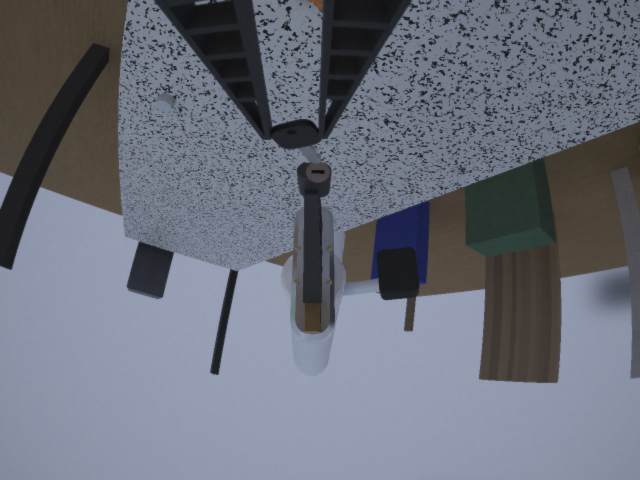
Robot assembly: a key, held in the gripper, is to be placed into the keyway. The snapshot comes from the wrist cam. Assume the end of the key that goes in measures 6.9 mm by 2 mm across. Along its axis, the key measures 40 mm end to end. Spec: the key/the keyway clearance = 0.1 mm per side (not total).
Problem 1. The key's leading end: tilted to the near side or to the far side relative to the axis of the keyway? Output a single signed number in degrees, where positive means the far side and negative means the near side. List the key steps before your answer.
Leading end at [318, 161]
30 mm back along its center line: [296, 135]
If it were straight, that would be at [318, 129]
The difference has a component of 4.5 px to the near side
At about 1.94 px/mm, that's 4.5 / 1.94 = 2.3 mm
Its tail end leans asin(2.3 / 30) = 4° that way, so its leading end points to the far side
Answer: 4
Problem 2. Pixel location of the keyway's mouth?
[317, 171]
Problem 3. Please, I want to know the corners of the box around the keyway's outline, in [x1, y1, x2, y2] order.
[311, 169, 324, 173]
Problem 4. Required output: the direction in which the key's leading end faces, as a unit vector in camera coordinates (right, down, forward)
[0.30, 0.15, 0.94]
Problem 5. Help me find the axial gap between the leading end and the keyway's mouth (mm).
12.8 mm
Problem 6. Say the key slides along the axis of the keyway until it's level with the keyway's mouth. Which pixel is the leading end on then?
[317, 172]
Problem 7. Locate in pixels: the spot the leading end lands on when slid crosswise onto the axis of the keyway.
[318, 161]
